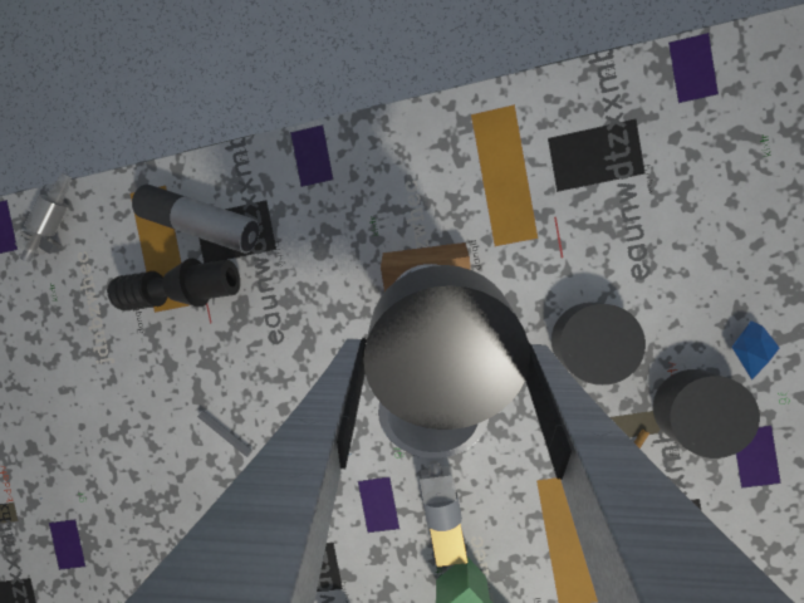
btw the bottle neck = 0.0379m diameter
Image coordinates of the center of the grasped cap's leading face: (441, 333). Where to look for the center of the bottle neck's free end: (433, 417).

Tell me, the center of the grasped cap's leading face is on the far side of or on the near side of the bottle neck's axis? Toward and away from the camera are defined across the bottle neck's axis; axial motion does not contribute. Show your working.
Leading end at (441, 333), bottle neck at (433, 417)
Gap along the axis ≈ 1.2 mm
Pushed straight on, it lands at (441, 331)
Its miss has a component of 84.7 px to the near side
Scale that way ≈ 2.62 px/mm
Offset = 84.7 / 2.62 = 32.3 mm
Final answer: Near side

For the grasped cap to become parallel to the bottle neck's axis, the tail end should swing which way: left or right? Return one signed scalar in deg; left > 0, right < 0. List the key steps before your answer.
Leading end at (441, 333)
10 mm back along its center line: (444, 349)
If it were straight, that would be at (442, 349)
The difference has a component of 1.3 px right
At about 3.57 px/mm, that's 1.3 / 3.57 = 0.4 mm
Its tail end leans asin(0.4 / 10) = 2° that way, so its leading end points left
Final answer: +2

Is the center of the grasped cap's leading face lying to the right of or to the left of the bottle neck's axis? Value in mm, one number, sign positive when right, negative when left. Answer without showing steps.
+4.0
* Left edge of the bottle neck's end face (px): (380, 418)
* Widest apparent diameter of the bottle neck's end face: 107 px
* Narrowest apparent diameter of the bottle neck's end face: 86 px
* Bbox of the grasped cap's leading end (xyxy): [370, 264, 513, 393]
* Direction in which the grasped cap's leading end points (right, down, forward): [0.02, -0.38, 0.92]
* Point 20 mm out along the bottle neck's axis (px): (434, 461)
